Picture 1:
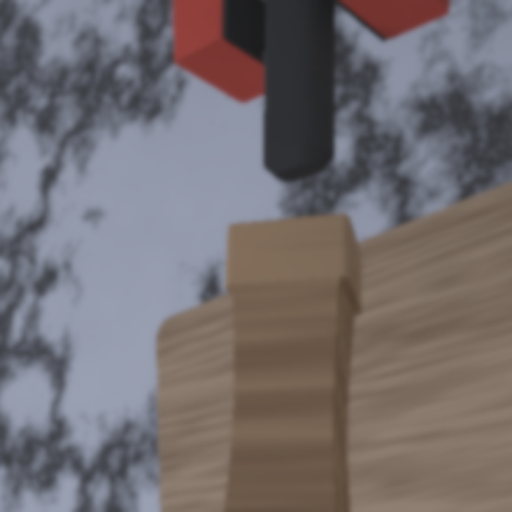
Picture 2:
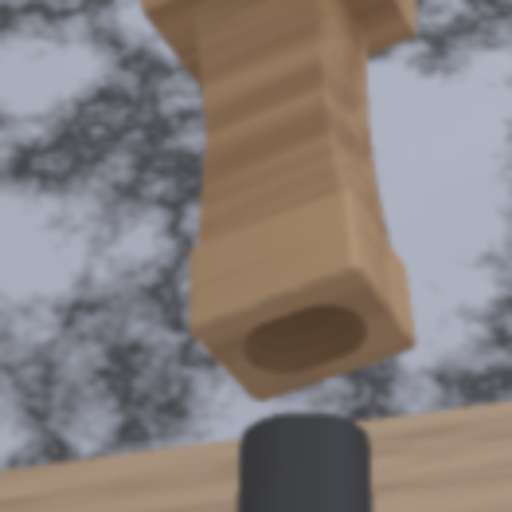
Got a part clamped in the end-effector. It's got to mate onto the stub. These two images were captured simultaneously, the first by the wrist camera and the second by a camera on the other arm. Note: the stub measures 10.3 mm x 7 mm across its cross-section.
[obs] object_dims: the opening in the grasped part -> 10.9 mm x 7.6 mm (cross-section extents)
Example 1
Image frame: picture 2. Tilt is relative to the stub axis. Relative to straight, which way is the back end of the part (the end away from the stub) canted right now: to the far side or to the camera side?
Camera side

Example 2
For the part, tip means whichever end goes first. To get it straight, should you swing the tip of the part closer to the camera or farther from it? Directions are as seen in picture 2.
closer

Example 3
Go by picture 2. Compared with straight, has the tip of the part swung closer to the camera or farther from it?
farther

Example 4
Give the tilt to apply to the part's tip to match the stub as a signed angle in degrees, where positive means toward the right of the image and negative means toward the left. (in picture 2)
-3.4°

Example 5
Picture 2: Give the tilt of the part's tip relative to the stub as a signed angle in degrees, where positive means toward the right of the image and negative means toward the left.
+3.4°
